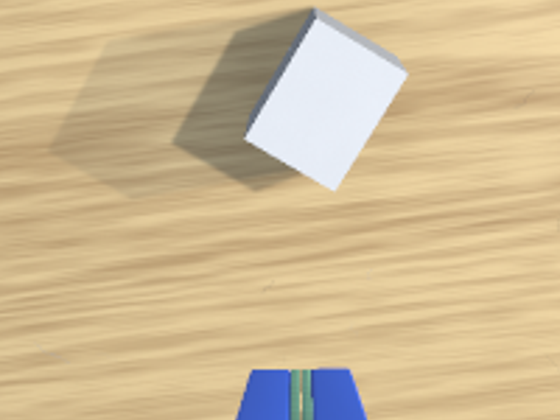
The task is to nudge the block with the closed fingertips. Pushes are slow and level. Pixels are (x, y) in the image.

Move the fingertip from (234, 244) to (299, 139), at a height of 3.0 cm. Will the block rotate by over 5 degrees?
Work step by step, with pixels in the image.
In the image, it goes mostly up.
The center of mass is at (324, 96). Projected to the push's height, it's at (325, 103).
The push's line passes through the center of mass.
Pushing up, through the center of mass, slides it with almost no turn.
Answer: No.
